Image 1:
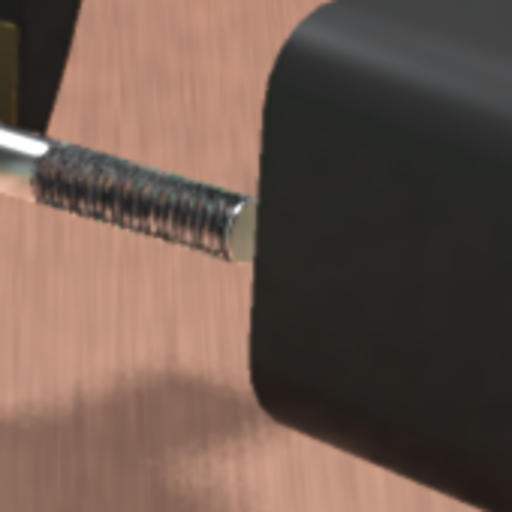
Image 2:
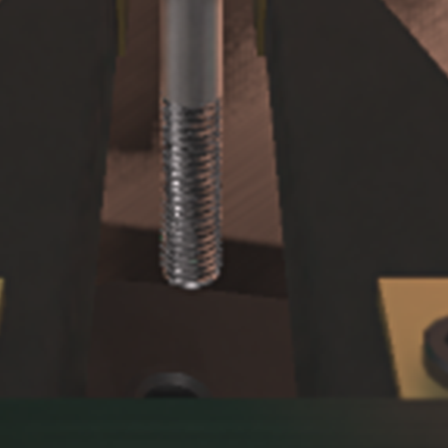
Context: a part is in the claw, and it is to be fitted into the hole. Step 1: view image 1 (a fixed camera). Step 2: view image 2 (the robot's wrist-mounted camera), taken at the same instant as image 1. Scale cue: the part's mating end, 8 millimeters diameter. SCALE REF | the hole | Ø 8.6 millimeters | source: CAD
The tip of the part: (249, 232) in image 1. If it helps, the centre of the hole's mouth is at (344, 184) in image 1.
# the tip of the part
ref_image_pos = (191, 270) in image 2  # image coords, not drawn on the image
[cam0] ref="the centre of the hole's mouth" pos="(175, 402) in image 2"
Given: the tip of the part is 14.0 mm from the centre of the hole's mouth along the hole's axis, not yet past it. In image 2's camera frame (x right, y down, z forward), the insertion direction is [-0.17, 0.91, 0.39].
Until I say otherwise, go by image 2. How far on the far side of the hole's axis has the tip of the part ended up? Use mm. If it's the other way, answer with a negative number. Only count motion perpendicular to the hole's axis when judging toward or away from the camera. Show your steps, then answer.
Image 2: tip at (191, 270), hole at (175, 402)
Image 1: tip at (249, 232), hole at (344, 184)
Let g be the gap along the axis, d the offset away from image 2's camera, and s the offset to the right in image 2
s ≈ -1.7 mm
In image 2 it looks 16.6 mm out along the axis: 0.73 g + 0.69 d = 16.6
In image 1 it looks 7.8 mm out along the axis: 0.74 g - 0.38 d - 0.56 s = 7.8
Solving: g = 14.0 mm, d = 9.2 mm
So: 9.2

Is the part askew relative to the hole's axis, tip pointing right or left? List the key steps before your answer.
Tip at (191, 270)
30 mm back along its center line: (191, 77)
If it were straight, that would be at (232, 79)
The difference has a component of 40.4 px left
At about 7.99 px/mm, that's 40.4 / 7.99 = 5.1 mm
Its tail end leans asin(5.1 / 30) = 10° that way, so its tip points right
So: right

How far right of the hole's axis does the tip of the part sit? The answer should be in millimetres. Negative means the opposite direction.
-1.7

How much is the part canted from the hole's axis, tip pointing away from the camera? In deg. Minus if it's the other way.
2
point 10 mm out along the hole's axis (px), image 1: (280, 160)
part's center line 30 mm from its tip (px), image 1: (41, 169)
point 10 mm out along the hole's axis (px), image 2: (188, 343)
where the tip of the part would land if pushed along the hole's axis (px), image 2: (173, 350)
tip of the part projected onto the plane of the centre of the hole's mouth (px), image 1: (337, 266)

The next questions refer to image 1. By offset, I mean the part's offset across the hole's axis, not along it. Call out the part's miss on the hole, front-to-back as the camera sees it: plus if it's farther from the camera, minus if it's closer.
+3.8 mm

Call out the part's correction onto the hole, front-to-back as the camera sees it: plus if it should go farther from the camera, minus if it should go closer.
-3.8 mm
